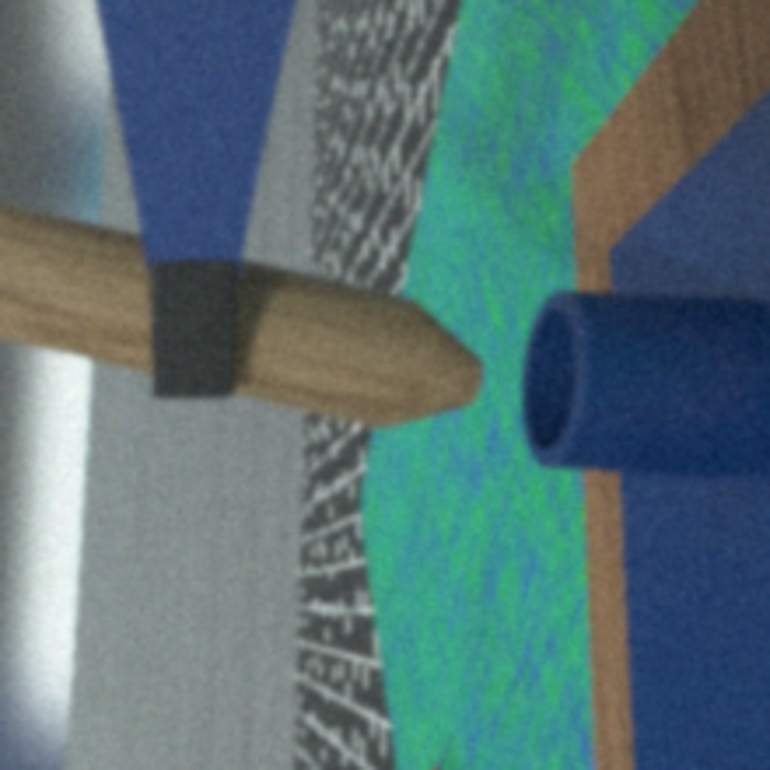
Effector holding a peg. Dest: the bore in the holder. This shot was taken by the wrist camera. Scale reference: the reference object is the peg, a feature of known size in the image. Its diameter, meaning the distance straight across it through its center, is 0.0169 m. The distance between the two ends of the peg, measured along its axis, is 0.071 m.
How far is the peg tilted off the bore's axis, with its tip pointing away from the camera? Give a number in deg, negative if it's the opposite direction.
-3
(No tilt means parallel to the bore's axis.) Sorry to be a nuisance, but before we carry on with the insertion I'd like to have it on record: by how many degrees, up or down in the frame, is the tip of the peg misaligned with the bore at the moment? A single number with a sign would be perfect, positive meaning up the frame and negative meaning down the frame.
-10°
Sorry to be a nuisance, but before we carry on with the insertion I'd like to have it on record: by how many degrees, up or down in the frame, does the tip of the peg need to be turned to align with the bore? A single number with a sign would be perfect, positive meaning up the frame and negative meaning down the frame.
+10°
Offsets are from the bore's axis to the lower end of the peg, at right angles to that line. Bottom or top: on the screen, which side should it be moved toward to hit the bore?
top
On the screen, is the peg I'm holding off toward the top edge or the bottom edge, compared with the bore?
bottom
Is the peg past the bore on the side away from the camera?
No
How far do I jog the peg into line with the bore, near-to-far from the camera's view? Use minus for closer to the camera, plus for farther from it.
+3.1 mm
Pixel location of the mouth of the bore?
(549, 379)
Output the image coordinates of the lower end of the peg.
(475, 383)
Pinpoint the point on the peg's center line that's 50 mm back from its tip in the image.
(90, 292)
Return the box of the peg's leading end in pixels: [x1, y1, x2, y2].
[467, 360, 483, 405]
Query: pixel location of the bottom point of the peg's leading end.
(469, 405)
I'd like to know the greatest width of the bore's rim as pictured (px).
141 px
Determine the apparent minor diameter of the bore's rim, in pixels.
49 px
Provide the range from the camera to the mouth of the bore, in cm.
14.6 cm
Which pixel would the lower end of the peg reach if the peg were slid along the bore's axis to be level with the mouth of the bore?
(557, 387)
